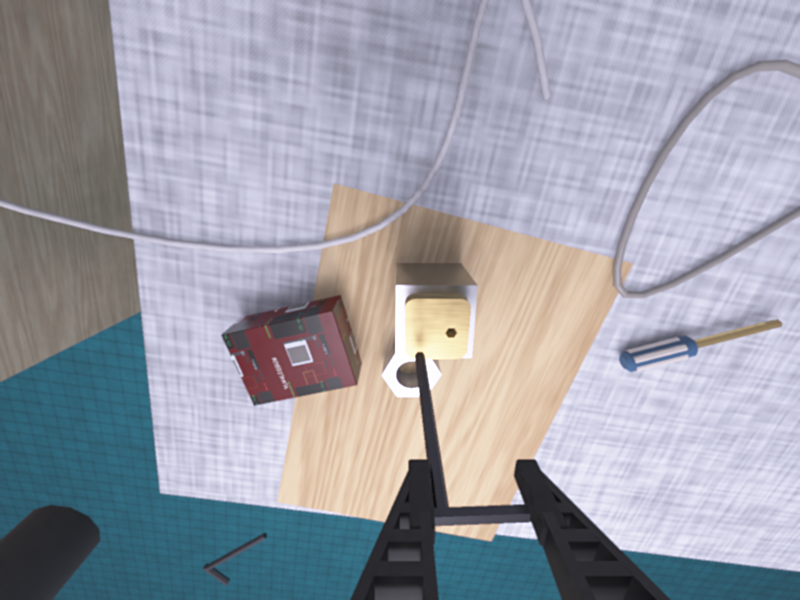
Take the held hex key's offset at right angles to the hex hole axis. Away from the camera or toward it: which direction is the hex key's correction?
Toward the camera.
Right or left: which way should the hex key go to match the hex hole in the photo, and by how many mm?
Right, 20 mm
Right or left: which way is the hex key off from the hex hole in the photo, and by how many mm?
Left, 20 mm
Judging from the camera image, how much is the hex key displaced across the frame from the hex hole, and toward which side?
20 mm toward the left
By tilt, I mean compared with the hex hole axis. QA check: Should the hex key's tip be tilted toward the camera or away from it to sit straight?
The tip should be tilted 11.0° away from the camera.
